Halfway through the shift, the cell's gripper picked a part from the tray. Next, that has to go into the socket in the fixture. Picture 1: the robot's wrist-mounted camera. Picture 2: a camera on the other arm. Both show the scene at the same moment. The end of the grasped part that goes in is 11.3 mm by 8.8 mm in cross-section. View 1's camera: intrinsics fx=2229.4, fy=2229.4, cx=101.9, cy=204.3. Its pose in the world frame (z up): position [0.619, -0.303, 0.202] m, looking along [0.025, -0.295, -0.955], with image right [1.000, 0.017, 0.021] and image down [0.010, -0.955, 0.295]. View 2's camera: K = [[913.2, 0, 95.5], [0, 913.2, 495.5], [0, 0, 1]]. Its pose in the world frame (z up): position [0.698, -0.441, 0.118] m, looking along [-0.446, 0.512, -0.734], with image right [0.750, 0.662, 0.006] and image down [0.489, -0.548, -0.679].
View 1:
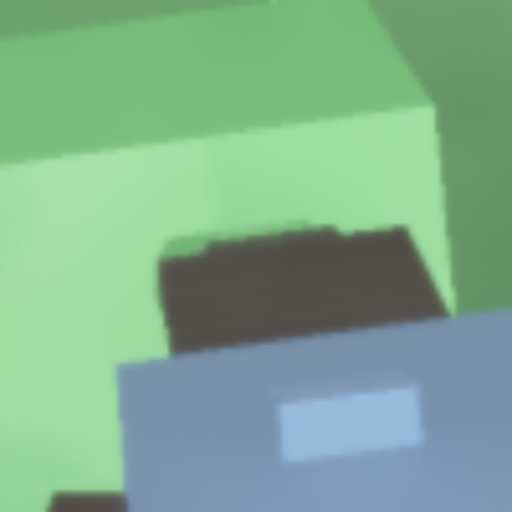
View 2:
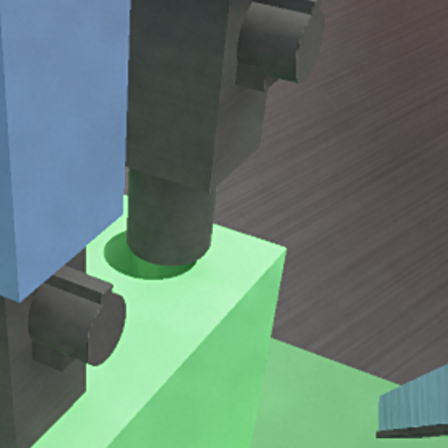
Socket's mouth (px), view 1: [244, 280]
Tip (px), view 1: [274, 273]
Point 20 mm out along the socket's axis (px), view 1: [269, 383]
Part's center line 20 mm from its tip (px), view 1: [304, 377]
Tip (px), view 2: [168, 243]
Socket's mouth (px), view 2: [150, 252]
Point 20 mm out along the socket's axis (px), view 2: [159, 104]
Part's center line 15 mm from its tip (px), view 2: [176, 133]
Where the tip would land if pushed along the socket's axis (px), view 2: [167, 254]
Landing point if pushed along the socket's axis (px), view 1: [272, 266]
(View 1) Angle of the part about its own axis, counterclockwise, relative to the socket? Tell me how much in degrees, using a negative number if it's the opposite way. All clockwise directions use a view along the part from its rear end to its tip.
0
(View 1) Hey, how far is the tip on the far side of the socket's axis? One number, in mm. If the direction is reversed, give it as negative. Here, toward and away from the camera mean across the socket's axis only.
-0.5
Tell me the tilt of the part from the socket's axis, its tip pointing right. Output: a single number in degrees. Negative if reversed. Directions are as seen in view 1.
0
